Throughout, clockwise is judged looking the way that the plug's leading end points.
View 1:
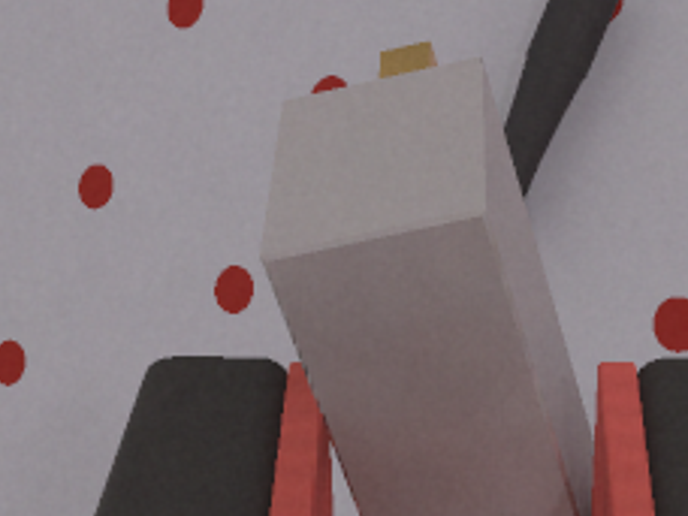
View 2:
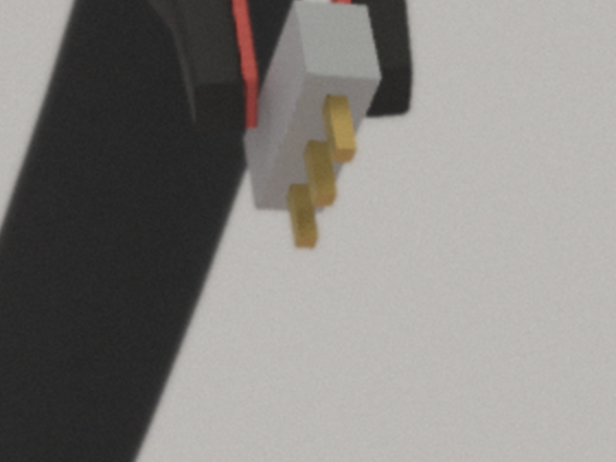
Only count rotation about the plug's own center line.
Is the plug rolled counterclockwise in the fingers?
yes
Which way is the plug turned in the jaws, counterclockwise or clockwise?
counterclockwise
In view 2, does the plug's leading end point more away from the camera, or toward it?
toward
